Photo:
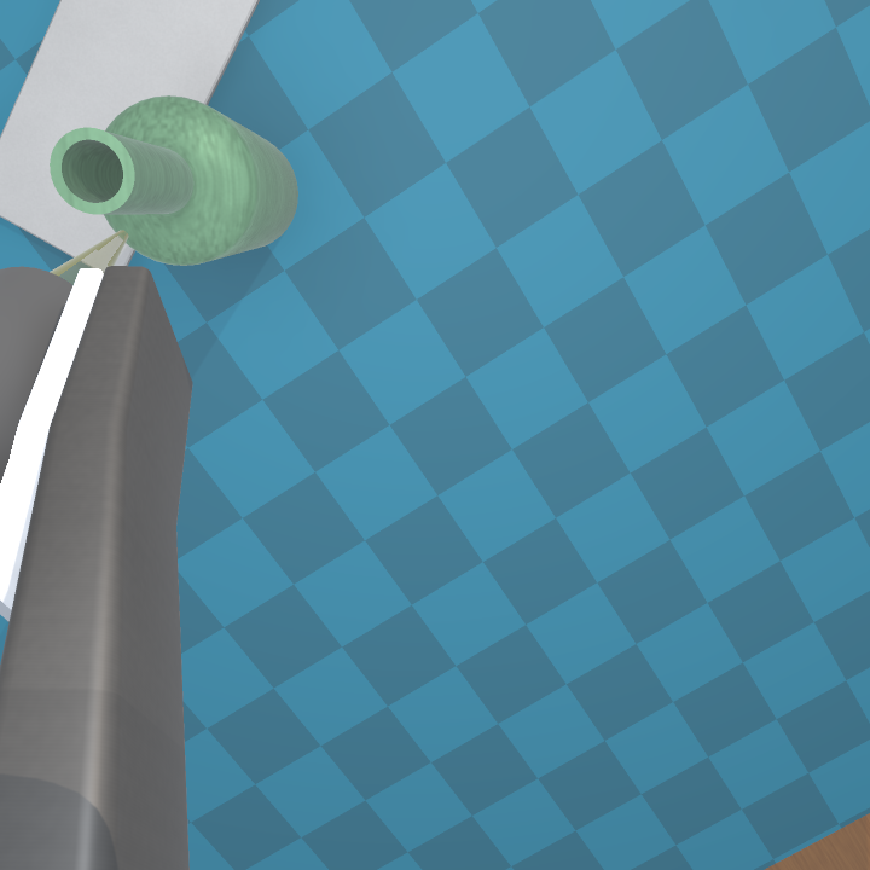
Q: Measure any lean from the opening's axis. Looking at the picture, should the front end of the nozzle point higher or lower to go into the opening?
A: lower
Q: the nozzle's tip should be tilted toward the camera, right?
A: yes
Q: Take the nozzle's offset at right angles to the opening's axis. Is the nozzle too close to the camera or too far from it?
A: Too close
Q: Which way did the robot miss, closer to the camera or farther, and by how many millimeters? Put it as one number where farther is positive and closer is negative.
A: -6.9 mm
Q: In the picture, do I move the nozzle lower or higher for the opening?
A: Move it higher in the picture.
